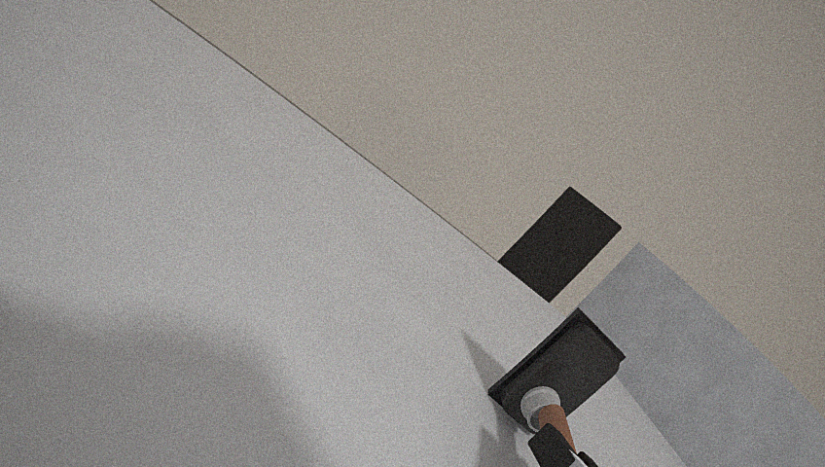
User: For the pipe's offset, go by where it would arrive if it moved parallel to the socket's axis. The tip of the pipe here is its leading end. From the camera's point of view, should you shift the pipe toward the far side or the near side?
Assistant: The far side
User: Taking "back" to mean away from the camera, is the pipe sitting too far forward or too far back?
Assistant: too far forward
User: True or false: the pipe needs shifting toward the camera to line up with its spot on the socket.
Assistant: False
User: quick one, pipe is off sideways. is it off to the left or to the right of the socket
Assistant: to the right
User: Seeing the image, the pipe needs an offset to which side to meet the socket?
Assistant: The left
